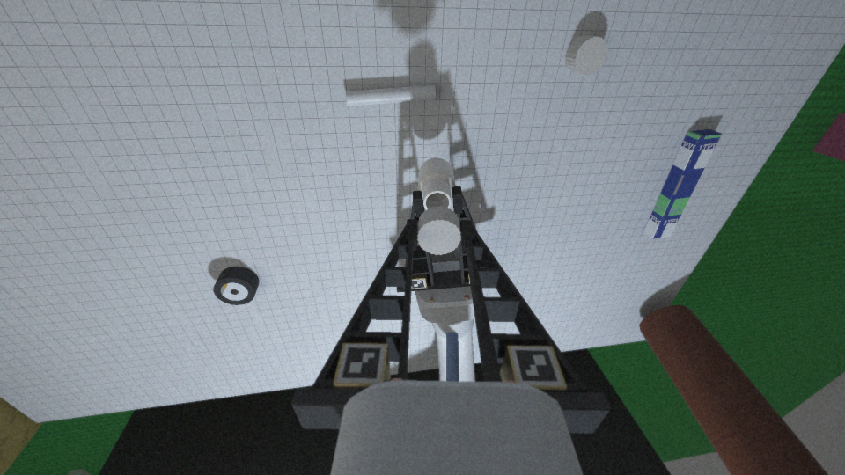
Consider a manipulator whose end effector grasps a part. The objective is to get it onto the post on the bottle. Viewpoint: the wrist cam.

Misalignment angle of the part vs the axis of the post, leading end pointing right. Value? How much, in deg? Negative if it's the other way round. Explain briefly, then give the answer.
Leading end at (438, 223)
10 mm back along its center line: (439, 232)
If it were straight, that would be at (439, 232)
The difference has a component of 0.0 px left
At about 1.6 px/mm, that's 0.0 / 1.6 = 0.0 mm
Its back end leans asin(0.0 / 10) = 0° that way
Final answer: 0

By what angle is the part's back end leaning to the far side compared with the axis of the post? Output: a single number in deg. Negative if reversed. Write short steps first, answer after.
If it were straight, the part would be seen about 34° from end-on
It's seen about 34° from end-on
Its back end leans 34 - 34 = 0°
Final answer: 0

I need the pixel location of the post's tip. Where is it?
(437, 203)

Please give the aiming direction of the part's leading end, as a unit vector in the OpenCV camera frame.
[0.01, -0.59, 0.81]

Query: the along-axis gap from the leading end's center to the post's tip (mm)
26.9 mm

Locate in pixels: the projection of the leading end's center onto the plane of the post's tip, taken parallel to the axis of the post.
(437, 203)
